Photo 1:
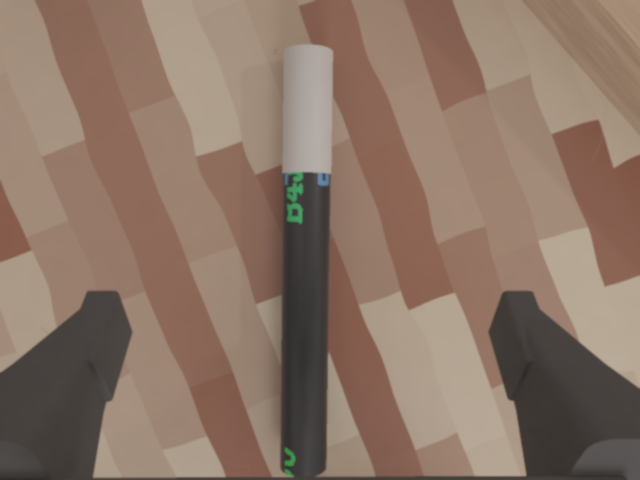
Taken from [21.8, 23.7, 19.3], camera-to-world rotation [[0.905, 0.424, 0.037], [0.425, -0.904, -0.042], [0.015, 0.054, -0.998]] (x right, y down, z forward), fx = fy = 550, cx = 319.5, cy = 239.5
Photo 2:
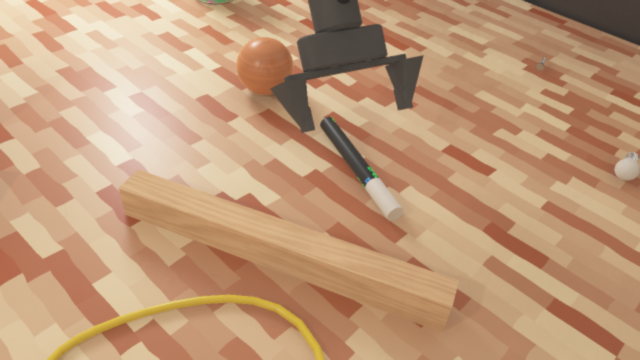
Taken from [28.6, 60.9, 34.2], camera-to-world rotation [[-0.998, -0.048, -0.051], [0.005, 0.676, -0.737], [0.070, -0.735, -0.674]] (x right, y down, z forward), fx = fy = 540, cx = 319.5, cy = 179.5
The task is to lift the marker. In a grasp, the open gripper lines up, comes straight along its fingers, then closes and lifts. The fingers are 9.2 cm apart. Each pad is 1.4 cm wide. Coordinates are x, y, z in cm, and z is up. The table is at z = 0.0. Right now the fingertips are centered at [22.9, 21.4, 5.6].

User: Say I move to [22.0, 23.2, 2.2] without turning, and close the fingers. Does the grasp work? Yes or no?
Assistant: No

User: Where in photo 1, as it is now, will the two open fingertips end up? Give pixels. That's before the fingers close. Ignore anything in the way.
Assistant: [161, 225] and [457, 226]

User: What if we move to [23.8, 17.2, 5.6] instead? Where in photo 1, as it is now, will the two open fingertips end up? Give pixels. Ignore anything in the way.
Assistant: [92, 477] and [454, 476]

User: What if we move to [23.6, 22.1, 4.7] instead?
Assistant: [174, 291] and [518, 291]
